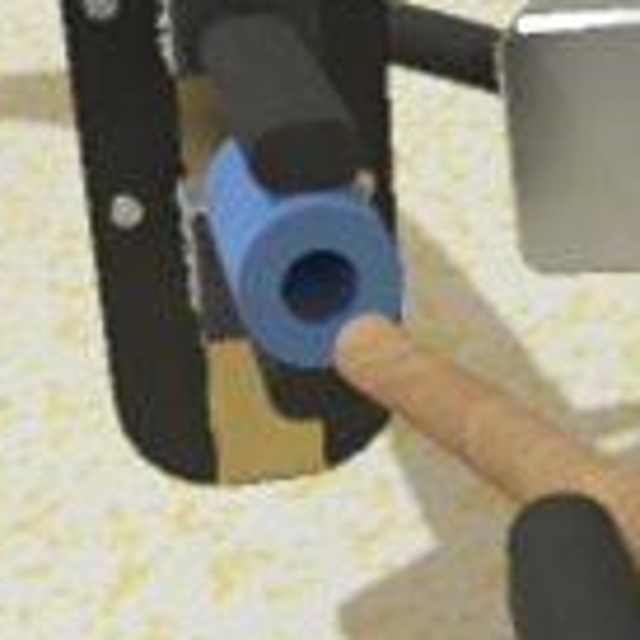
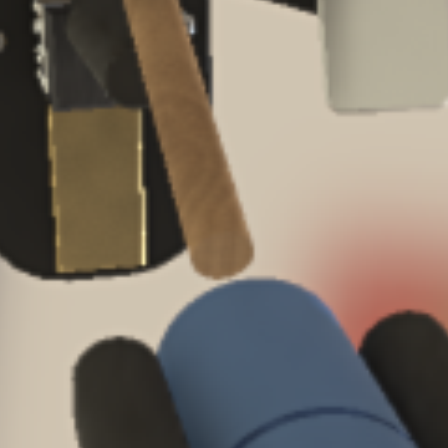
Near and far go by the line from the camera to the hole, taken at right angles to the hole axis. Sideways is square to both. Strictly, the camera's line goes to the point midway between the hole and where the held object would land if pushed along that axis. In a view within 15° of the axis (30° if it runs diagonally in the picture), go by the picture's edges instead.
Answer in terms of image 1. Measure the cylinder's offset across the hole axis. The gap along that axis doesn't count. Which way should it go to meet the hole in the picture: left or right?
Left
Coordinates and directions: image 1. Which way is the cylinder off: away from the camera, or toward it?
toward
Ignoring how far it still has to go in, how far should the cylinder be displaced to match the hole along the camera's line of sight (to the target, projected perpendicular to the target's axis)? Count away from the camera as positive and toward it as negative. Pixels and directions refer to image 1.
+1.8 mm
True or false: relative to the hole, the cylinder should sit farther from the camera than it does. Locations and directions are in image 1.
True
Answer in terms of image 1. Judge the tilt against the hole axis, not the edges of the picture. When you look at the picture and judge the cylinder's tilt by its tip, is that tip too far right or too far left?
The tip is too far left.
